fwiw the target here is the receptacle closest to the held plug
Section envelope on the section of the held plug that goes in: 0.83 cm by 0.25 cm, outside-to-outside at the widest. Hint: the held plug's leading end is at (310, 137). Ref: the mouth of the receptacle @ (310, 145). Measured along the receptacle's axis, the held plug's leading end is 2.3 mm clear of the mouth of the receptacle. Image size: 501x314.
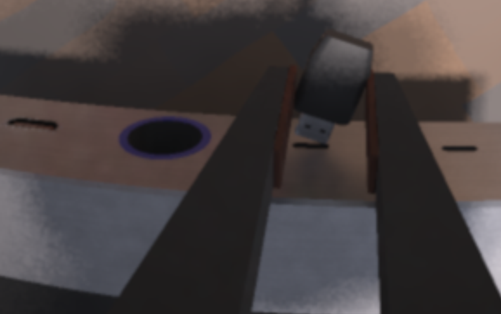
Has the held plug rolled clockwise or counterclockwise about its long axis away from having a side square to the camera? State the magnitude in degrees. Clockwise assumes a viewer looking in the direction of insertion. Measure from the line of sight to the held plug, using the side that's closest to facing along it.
8 deg counterclockwise

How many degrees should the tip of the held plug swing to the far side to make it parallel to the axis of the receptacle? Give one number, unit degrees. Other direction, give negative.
-5

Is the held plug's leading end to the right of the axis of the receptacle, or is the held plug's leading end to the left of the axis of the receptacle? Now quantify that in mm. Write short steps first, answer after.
Tip at (310, 137), receptacle at (310, 145)
Gap along the axis ≈ 2.3 mm
Pushed straight in, it lands at (310, 146)
Its miss has a component of 0.2 px left
Scale that way ≈ 4.26 px/mm
Offset = 0.2 / 4.26 = 0.0 mm
So: 0.0 mm

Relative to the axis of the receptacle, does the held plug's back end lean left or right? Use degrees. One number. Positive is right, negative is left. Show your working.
Tip at (310, 137)
20 mm back along its center line: (339, 65)
If it were straight, that would be at (312, 58)
The difference has a component of 27.7 px right
At about 4.5 px/mm, that's 27.7 / 4.5 = 6.2 mm
Its back end leans asin(6.2 / 20) = 18° that way, so its tip points left
So: 18

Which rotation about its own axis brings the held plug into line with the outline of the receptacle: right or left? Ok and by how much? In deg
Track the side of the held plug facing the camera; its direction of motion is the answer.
0 deg

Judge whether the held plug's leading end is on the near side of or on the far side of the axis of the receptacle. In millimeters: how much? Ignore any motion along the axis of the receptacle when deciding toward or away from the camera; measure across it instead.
0.1 mm to the near side
